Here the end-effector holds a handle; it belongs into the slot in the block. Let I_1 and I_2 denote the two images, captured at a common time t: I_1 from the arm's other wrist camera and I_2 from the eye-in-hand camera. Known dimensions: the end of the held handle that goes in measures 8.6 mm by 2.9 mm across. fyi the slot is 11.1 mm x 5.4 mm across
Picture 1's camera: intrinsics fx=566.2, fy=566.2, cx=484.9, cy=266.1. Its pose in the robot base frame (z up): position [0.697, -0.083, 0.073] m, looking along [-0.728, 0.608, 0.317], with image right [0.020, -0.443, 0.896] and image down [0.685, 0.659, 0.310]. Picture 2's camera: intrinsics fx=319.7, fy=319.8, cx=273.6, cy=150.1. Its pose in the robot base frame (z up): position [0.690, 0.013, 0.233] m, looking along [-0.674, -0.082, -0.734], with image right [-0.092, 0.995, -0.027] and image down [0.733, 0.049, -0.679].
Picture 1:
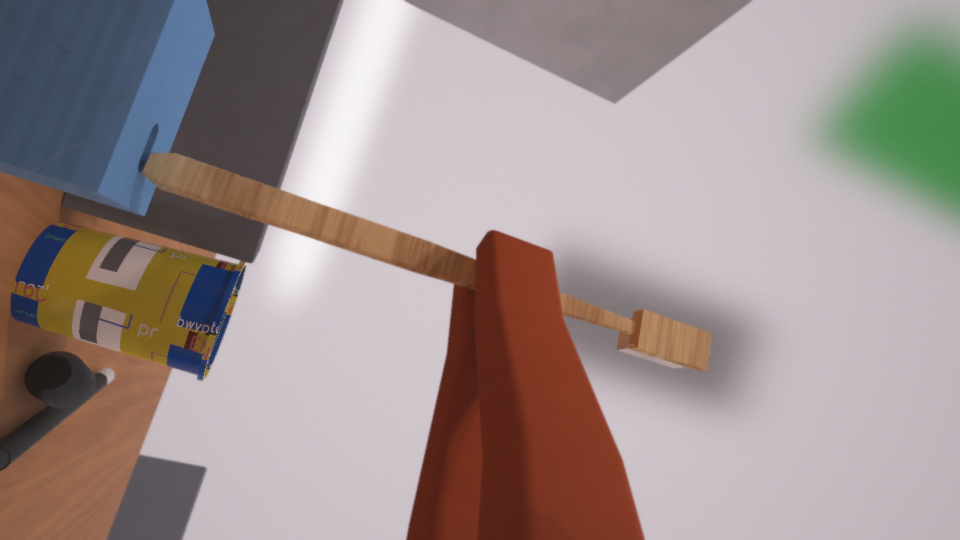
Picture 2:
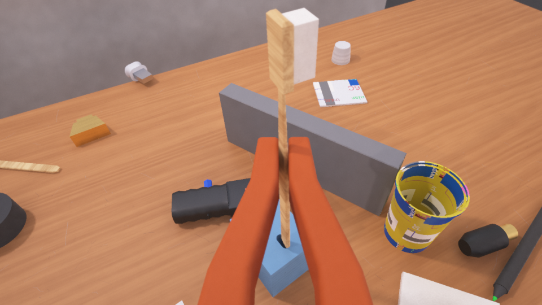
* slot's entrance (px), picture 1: (148, 148)
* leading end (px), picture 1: (147, 163)
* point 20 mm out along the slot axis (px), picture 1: (246, 182)
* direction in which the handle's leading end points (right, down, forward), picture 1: [-0.90, -0.31, -0.30]
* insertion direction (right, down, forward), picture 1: [-0.90, -0.31, -0.32]
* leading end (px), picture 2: (285, 244)
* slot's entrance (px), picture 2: (282, 241)
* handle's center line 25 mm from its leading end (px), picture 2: (285, 225)
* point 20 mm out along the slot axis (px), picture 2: (282, 225)
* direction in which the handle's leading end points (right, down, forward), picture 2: [0.04, 0.67, 0.74]
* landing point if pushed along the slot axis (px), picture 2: (285, 245)
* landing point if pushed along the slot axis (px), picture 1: (142, 162)
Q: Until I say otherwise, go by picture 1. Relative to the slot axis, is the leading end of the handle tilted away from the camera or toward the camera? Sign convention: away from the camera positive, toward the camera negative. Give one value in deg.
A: 1
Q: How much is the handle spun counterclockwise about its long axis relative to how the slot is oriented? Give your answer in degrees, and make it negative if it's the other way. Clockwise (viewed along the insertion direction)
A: -11
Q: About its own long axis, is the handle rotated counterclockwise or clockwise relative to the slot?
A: clockwise
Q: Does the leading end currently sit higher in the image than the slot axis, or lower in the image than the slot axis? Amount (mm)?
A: lower, 3 mm
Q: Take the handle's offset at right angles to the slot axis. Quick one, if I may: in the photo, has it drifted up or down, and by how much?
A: Down, 3 mm
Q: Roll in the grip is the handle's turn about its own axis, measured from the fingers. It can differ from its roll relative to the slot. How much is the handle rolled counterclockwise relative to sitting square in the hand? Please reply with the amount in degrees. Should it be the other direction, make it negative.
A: 27
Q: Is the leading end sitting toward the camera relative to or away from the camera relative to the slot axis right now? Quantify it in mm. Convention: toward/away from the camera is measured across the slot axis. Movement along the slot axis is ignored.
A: toward, 1 mm
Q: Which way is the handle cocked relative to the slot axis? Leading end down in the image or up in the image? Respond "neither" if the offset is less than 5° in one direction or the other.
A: neither
